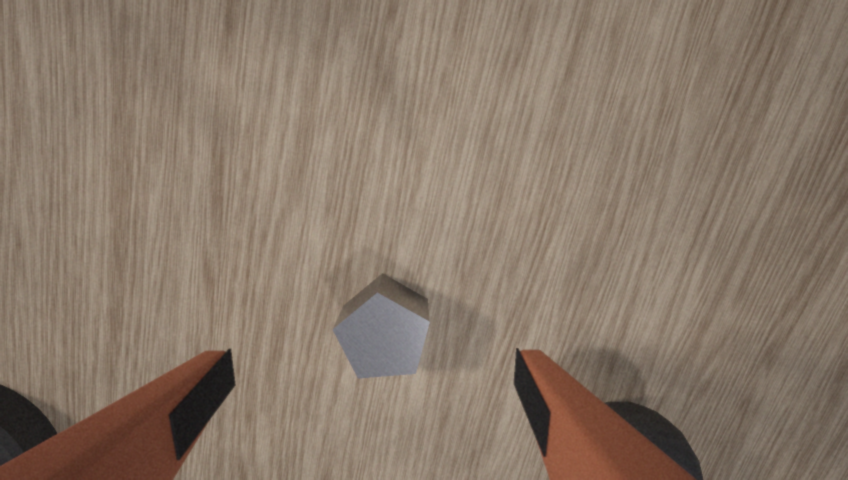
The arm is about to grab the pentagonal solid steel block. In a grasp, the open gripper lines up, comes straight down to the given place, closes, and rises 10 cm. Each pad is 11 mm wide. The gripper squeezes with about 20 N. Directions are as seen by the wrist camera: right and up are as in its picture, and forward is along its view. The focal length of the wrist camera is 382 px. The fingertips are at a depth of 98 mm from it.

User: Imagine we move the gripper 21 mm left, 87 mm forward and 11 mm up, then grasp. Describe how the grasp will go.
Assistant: A finger catches its edge, and pushes it aside.
